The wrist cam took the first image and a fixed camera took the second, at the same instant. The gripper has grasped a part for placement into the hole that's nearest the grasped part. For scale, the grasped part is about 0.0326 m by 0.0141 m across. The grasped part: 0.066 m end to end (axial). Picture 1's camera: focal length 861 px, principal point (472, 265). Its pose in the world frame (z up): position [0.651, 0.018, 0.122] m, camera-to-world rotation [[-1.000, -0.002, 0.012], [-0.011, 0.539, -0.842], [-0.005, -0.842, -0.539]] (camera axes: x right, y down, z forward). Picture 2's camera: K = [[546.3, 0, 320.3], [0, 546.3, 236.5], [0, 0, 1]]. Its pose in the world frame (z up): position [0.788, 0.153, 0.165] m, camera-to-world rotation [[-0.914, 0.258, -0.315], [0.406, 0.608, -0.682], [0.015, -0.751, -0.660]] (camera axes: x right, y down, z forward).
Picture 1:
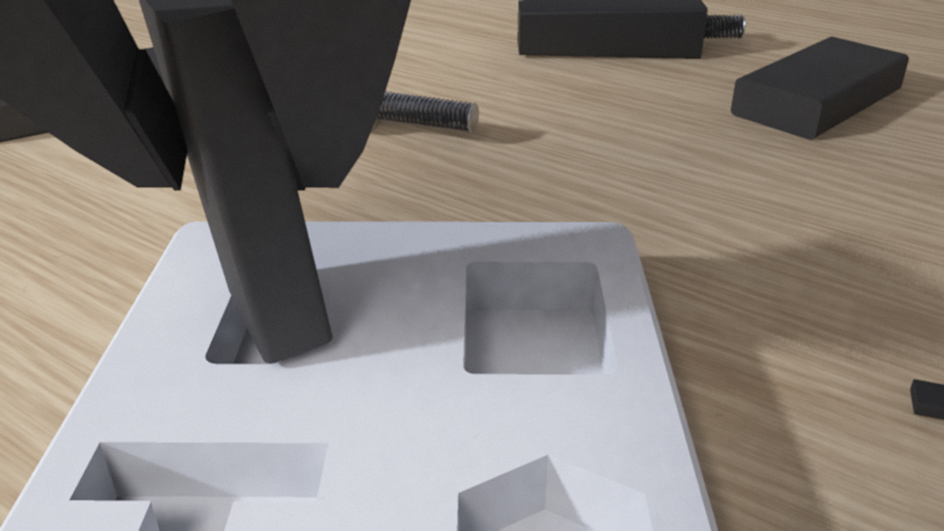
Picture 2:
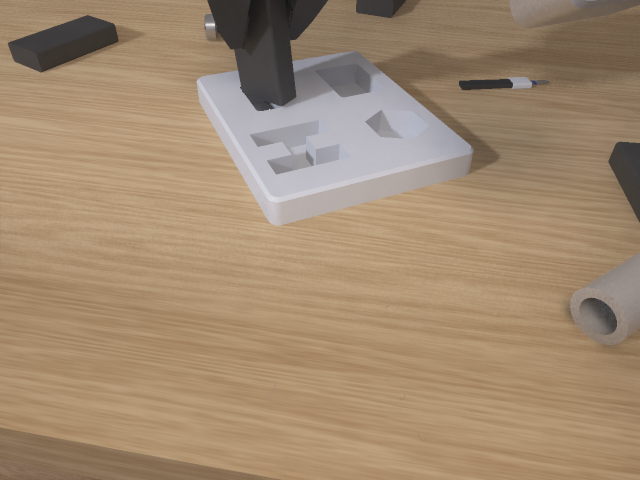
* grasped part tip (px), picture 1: (278, 312)
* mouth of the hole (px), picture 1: (262, 312)
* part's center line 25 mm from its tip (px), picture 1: (249, 207)
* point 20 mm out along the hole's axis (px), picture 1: (248, 230)
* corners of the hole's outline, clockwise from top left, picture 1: (243, 267), (314, 267), (284, 364), (201, 364)
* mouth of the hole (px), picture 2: (261, 96)
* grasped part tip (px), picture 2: (268, 93)
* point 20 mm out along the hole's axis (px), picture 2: (259, 63)
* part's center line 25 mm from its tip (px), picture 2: (262, 53)
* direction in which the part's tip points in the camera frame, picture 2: [0.07, 0.72, 0.69]
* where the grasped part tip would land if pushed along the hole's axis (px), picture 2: (269, 96)
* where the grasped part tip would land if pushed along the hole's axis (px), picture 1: (279, 318)
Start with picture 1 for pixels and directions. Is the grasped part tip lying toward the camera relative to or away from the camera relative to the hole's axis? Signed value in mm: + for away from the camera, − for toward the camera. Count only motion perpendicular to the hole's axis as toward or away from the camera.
-3.5
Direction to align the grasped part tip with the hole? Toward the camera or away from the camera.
away
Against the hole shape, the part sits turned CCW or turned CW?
CCW
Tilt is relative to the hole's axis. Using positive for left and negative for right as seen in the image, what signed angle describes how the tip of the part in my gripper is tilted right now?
-5°
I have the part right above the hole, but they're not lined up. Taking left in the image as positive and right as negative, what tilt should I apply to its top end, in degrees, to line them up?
-5°
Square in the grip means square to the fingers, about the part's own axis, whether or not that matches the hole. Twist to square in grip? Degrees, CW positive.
+28°
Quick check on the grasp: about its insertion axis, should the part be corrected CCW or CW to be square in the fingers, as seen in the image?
CW
